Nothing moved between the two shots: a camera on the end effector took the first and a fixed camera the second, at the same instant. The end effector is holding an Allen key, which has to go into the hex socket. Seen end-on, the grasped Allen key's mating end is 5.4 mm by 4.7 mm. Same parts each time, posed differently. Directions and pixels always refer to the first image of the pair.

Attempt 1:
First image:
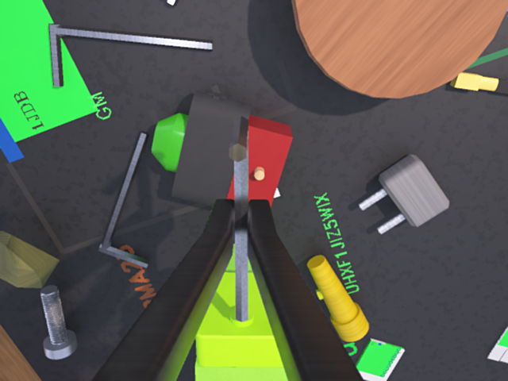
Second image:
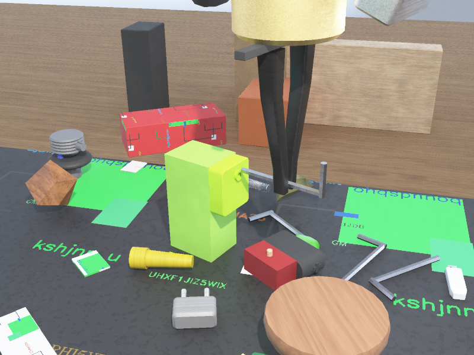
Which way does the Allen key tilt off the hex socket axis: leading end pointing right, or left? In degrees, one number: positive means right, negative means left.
0.0
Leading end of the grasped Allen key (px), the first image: (241, 318)

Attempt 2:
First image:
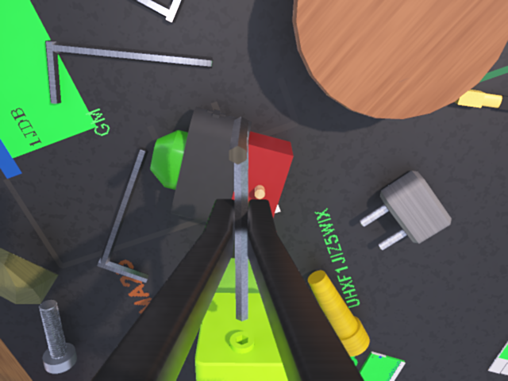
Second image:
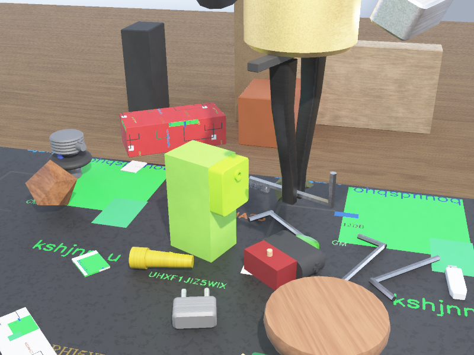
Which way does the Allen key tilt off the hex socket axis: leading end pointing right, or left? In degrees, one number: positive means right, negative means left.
0.0
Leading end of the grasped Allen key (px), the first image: (241, 317)

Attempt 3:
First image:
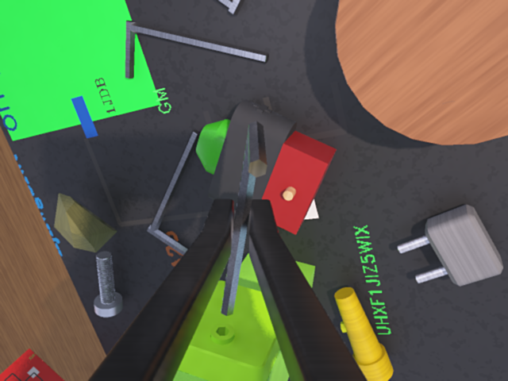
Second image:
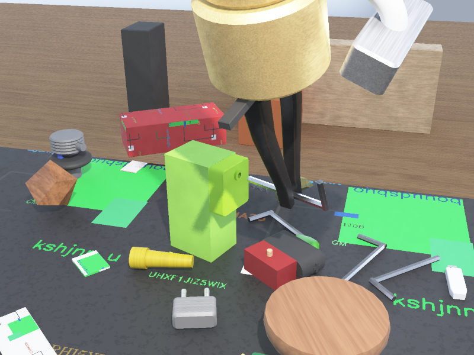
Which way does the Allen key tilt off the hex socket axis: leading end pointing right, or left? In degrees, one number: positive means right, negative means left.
-4.5
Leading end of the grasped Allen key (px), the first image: (226, 311)

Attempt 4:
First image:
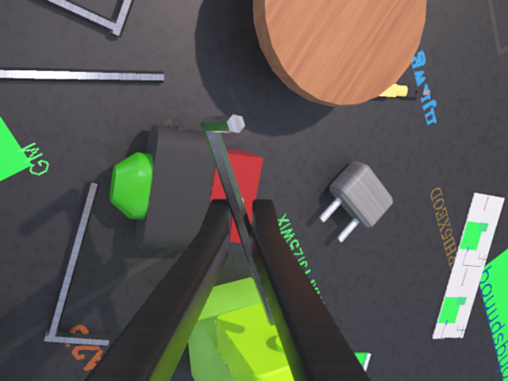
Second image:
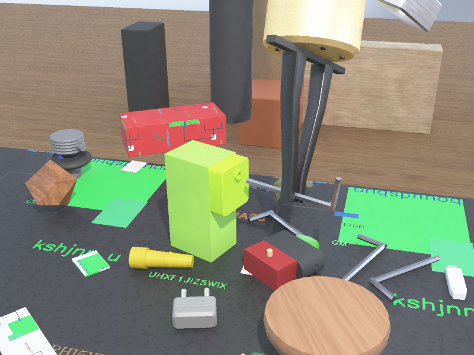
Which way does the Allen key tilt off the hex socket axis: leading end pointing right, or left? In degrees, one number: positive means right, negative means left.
13.9
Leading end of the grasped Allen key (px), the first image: (275, 322)

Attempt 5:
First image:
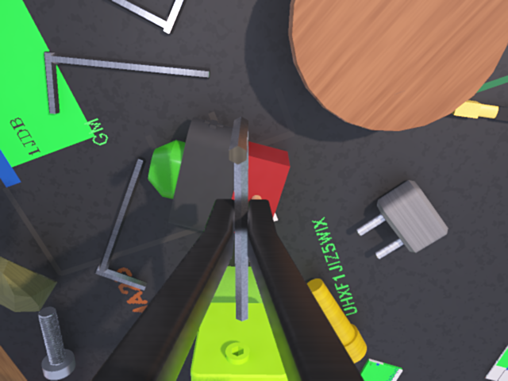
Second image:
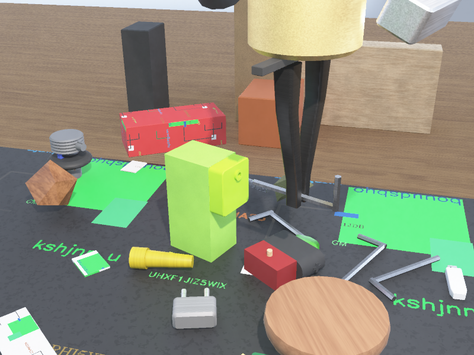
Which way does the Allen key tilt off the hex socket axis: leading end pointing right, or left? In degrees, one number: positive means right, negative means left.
0.0
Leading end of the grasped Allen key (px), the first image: (241, 317)

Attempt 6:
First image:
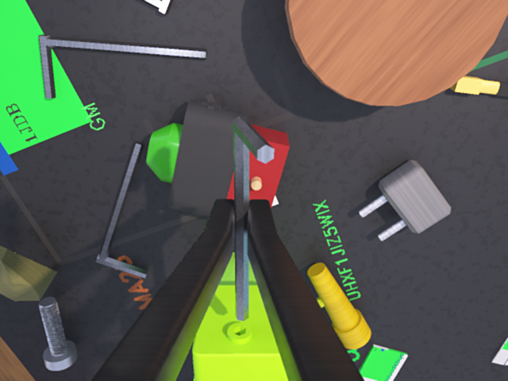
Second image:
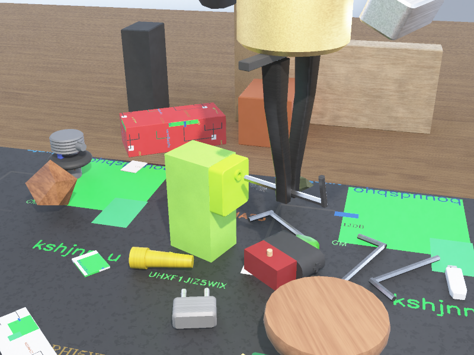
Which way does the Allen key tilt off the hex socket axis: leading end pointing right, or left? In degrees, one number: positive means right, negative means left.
-1.1
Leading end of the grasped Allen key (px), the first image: (242, 317)
